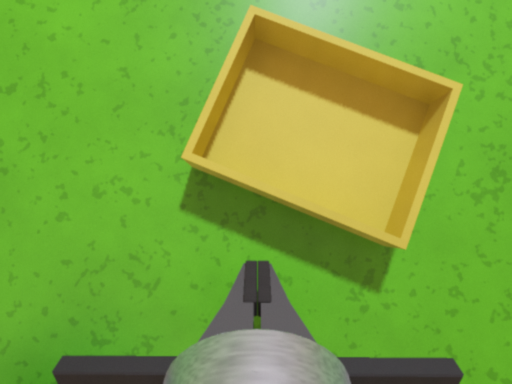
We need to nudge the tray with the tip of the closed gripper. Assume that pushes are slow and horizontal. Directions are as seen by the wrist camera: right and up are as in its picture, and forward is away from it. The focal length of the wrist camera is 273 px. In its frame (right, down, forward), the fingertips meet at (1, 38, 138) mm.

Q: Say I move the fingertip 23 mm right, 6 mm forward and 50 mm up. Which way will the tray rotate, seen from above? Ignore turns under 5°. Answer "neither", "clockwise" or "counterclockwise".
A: neither

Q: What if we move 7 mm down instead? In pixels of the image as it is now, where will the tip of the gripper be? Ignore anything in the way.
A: (257, 281)
